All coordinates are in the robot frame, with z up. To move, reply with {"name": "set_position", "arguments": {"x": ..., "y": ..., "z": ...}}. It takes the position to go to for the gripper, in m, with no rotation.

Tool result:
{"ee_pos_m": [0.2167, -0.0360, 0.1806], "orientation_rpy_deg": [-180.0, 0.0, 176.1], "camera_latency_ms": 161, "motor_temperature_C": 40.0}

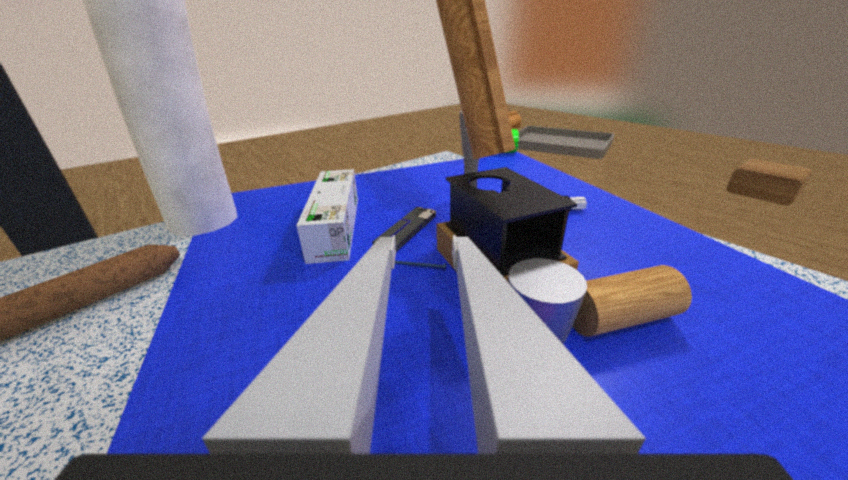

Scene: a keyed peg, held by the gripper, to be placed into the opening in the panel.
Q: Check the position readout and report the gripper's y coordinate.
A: -0.0360 m
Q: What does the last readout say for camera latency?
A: 161 ms
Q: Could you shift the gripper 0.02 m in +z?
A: {"name": "set_position", "arguments": {"x": 0.2167, "y": -0.0360, "z": 0.2006}}
